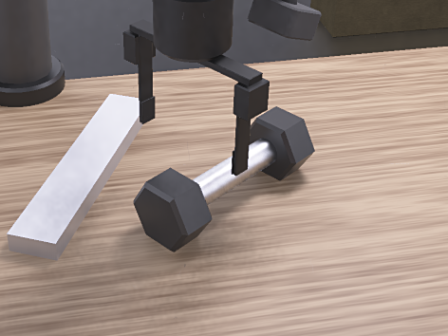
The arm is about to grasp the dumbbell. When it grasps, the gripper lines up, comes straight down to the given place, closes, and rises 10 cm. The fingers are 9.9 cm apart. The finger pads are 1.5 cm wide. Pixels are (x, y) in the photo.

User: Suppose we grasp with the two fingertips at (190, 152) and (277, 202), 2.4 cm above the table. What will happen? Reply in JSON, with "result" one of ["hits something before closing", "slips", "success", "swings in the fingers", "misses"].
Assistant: {"result": "success"}
